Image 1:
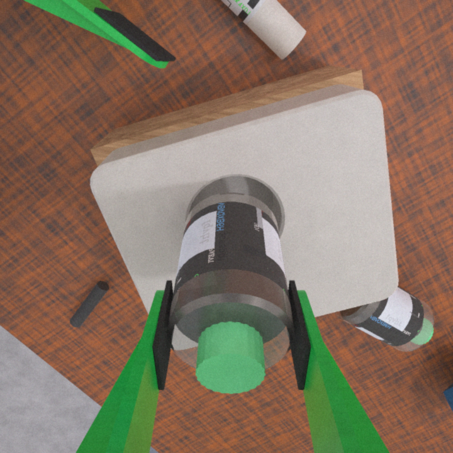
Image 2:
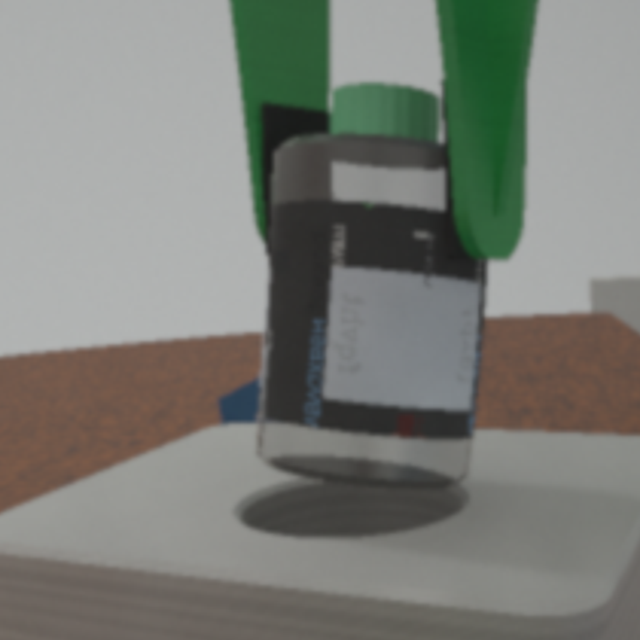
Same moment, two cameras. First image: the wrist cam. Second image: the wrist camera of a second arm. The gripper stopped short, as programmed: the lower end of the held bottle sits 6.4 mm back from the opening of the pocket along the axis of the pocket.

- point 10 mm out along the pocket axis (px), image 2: (347, 453)
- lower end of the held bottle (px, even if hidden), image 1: (231, 229)
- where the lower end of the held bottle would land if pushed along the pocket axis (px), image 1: (230, 224)
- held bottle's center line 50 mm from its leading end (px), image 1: (230, 309)
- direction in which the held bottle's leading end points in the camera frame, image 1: [0.01, -0.59, 0.81]
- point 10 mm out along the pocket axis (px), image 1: (236, 230)
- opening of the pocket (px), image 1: (235, 222)
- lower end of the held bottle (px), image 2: (361, 471)
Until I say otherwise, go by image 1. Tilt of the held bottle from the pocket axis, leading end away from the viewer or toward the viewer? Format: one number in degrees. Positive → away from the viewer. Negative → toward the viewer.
-10
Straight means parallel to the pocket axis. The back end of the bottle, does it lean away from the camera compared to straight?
Yes
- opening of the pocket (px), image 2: (351, 501)
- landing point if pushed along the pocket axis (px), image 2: (363, 501)
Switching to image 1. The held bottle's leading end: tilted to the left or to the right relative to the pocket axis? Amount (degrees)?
right, 5 degrees
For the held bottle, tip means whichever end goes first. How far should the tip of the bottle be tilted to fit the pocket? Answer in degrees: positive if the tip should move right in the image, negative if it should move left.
-5°
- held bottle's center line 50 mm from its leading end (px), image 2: (380, 224)
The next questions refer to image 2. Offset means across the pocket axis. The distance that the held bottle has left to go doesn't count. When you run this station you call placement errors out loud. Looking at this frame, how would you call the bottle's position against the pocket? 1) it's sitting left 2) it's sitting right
2
